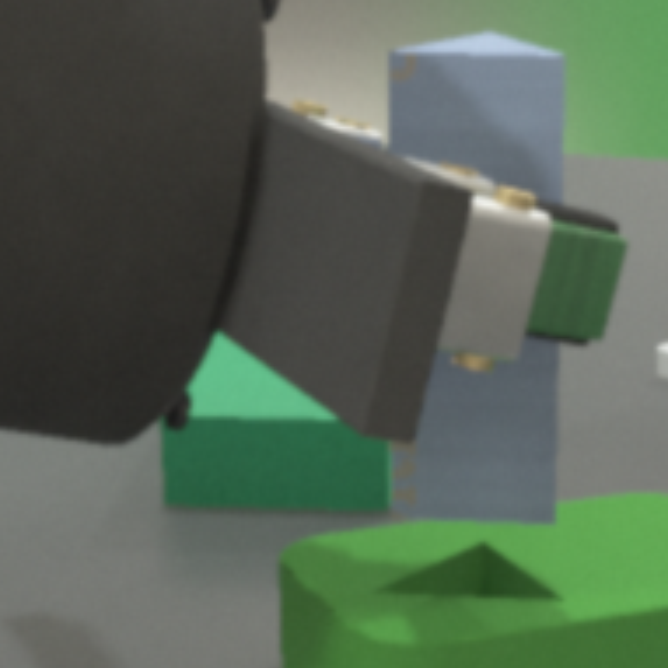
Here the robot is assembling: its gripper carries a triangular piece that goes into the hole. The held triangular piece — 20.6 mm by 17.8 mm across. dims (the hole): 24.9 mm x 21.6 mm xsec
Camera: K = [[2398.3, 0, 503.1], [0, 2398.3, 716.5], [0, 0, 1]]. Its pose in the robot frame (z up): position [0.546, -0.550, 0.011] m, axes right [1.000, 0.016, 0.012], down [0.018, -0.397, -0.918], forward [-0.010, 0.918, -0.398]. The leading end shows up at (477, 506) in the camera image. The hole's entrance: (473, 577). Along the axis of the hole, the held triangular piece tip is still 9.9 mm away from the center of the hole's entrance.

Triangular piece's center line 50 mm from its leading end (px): (480, 105)
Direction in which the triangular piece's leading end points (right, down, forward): [-0.01, 0.92, 0.40]
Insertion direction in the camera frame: [-0.01, 0.92, 0.40]
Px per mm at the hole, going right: 7.8
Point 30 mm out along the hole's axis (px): (474, 349)
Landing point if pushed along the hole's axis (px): (477, 579)

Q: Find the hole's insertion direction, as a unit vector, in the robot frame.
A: [0.00, 0.00, -1.00]

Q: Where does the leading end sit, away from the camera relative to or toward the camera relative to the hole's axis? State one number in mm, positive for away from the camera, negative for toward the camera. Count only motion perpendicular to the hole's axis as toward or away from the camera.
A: -0.9

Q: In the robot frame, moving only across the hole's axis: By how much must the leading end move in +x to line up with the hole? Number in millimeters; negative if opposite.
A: -0.5

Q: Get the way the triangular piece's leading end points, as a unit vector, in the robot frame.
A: [0.00, 0.00, -1.00]
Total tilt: 0°
